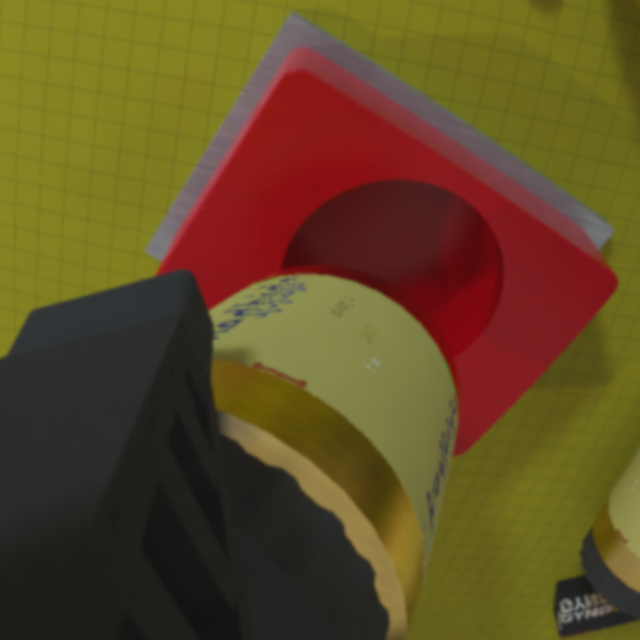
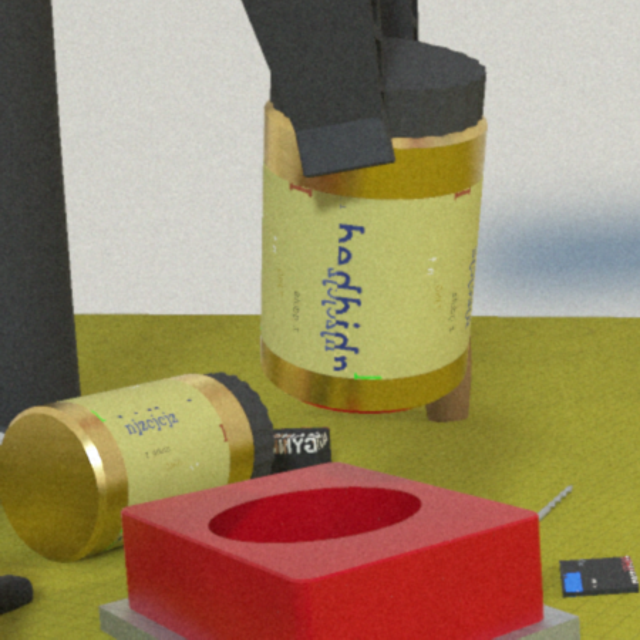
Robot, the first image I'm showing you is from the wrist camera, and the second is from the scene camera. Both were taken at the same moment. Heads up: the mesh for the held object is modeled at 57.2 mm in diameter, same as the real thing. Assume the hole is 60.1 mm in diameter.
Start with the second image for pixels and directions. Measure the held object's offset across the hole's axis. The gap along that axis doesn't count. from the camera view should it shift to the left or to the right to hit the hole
to the left

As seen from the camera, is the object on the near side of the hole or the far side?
near

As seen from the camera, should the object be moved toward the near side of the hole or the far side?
far

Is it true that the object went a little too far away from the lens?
No

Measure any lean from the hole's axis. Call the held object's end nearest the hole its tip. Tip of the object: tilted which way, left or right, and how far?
5° to the left

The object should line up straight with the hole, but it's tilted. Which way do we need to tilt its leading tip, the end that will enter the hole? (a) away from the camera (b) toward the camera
b

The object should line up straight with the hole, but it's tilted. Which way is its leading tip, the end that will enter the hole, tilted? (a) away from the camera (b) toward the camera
a

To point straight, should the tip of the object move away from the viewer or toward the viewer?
toward
